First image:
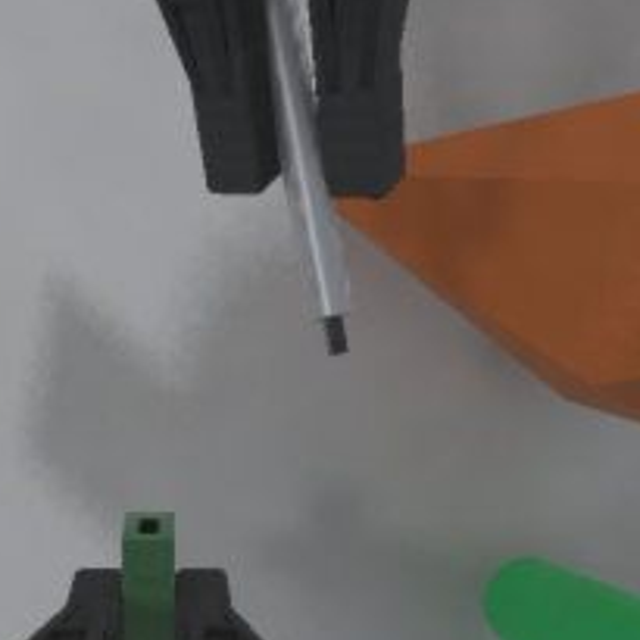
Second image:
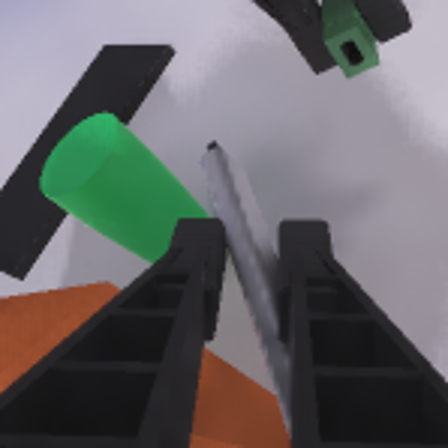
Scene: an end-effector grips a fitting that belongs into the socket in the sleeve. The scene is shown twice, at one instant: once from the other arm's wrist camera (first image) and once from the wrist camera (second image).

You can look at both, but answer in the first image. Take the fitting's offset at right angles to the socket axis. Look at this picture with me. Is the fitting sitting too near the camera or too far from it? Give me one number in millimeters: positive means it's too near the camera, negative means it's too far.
+7.6 mm
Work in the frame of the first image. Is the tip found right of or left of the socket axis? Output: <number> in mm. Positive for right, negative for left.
+26.5
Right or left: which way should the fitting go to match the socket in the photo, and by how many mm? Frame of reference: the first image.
Left, 26.5 mm
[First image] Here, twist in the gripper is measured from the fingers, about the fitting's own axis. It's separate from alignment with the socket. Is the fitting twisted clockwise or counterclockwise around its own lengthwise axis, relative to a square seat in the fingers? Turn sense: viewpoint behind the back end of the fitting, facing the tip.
counterclockwise
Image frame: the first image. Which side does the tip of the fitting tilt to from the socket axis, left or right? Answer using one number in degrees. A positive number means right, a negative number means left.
+12
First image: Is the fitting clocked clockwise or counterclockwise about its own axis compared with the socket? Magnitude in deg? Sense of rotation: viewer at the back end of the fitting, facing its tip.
Hard to tell from this view: somewhere between 12° clockwise and 23° counterclockwise. A closer look or another angle would help.
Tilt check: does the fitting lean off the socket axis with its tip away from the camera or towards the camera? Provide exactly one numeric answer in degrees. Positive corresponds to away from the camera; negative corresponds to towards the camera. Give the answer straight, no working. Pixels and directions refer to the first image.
-15
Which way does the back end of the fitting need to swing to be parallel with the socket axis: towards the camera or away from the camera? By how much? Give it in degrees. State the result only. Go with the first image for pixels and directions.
towards, 15°
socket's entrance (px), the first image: [149, 526]
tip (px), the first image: [338, 354]
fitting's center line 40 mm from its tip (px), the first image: [283, 59]
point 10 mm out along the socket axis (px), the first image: [148, 464]
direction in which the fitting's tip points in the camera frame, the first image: [0.19, 0.98, 0.02]
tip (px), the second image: [216, 149]
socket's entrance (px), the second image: [352, 53]
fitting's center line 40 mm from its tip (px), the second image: [276, 319]
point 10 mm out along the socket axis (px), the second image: [355, 77]
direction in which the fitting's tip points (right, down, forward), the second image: [-0.27, -0.61, 0.74]
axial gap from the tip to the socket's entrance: 29.0 mm
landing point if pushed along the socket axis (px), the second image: [225, 71]
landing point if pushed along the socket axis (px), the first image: [328, 552]
